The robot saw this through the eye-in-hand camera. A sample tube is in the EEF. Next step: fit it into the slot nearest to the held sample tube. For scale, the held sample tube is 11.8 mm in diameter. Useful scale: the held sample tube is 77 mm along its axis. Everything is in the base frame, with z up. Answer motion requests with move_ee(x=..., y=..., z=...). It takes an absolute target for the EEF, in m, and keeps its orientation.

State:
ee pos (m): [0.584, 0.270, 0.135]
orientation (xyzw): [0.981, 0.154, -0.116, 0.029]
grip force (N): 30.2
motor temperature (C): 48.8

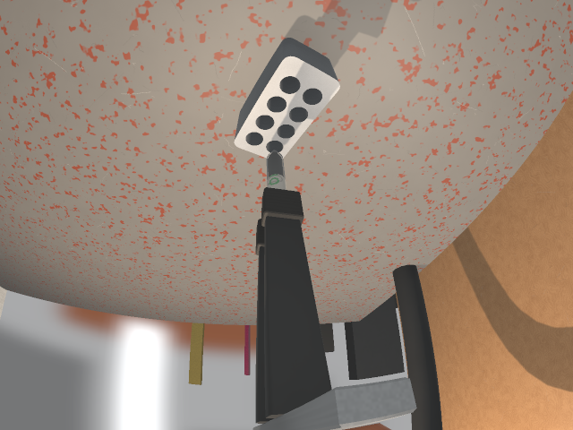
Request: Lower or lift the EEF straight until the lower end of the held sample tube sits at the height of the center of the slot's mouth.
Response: move_ee(x=0.584, y=0.270, z=0.131)
